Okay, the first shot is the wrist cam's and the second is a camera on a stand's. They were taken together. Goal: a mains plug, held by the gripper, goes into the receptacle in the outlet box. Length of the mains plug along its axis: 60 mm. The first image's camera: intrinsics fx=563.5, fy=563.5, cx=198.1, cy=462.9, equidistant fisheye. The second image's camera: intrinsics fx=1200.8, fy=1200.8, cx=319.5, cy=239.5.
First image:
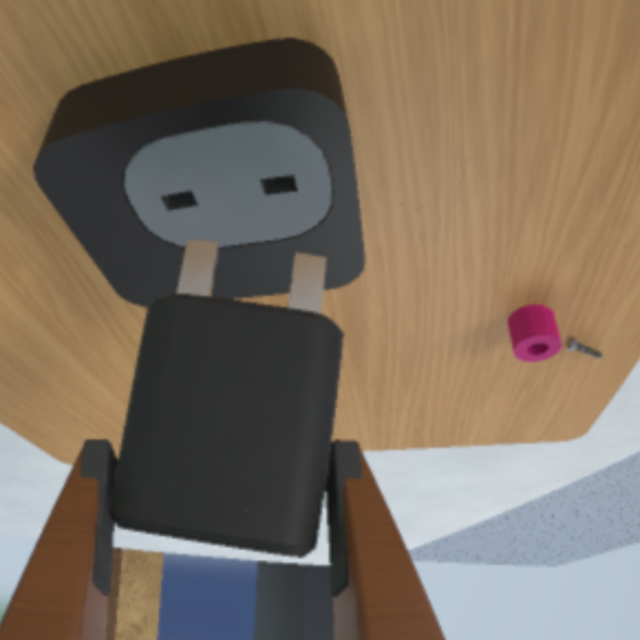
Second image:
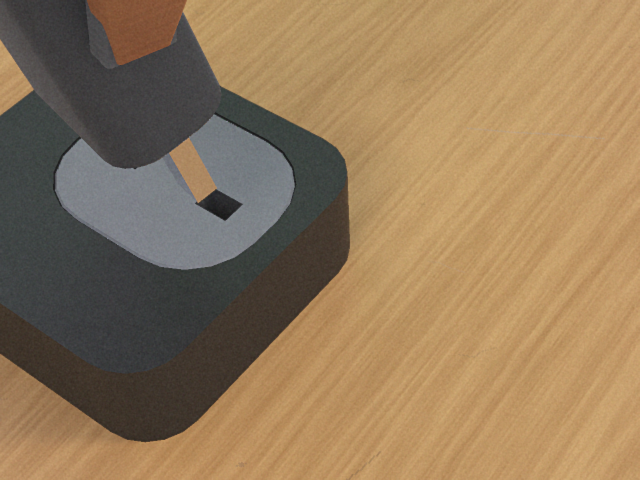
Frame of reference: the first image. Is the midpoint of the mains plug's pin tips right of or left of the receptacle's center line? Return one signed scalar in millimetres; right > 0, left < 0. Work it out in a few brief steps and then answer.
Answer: Leading end at (256, 249), receptacle at (228, 192)
Gap along the axis ≈ 13.1 mm
Pushed straight in, it lands at (257, 206)
Its miss has a component of 29.3 px right
Scale that way ≈ 4.64 px/mm
Offset = 29.3 / 4.64 = 6.3 mm
=> 6.3
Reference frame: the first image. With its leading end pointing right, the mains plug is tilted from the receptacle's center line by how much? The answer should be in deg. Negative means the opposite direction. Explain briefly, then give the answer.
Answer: Leading end at (256, 249)
50 mm back along its center line: (219, 492)
If it were straight, that would be at (251, 483)
The difference has a component of 31.3 px left
At about 5.71 px/mm, that's 31.3 / 5.71 = 5.5 mm
Its back end leans asin(5.5 / 50) = 6° that way, so its leading end points right
=> 6
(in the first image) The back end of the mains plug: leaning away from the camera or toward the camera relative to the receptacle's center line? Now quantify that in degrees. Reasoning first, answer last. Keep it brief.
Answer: If it were straight, the mains plug would be seen about 49° from end-on
It's seen about 61° from end-on
Its back end leans 61 - 49 = 12° away from the camera, so its leading end points toward the camera
=> away, 12°
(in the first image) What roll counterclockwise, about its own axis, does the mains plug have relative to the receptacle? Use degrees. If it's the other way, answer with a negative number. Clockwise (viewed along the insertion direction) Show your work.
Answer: Across its leading end, its midline runs from (188, 241) to (325, 260)
Matched to the receptacle, that would run from (192, 249) to (325, 251)
So it's rolled about 15° clockwise
=> -15
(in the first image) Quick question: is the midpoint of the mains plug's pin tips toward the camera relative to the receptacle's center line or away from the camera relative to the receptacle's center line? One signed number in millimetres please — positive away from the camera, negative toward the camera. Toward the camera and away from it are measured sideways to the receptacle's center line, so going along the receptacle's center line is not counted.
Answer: 3.8
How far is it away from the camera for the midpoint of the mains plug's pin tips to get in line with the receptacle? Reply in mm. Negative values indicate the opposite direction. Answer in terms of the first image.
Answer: -3.8
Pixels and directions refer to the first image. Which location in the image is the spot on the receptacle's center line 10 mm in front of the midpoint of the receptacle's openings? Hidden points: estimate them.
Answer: (226, 225)
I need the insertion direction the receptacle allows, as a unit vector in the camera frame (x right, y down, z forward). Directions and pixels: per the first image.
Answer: [0.06, -0.94, 0.33]
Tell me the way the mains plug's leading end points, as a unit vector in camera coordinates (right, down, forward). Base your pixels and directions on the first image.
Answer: [0.16, -0.98, 0.11]
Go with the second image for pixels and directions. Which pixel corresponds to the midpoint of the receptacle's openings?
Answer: (173, 178)
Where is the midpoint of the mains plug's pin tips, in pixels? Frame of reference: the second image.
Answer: (164, 156)
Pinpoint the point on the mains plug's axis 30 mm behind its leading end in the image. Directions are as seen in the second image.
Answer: (90, 30)
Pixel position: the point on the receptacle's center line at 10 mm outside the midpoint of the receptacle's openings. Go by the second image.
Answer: (166, 139)
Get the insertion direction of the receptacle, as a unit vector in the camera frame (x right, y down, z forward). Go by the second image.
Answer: [0.04, 0.65, 0.76]
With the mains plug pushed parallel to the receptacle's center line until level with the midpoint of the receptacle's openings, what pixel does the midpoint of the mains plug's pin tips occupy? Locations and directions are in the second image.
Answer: (174, 207)
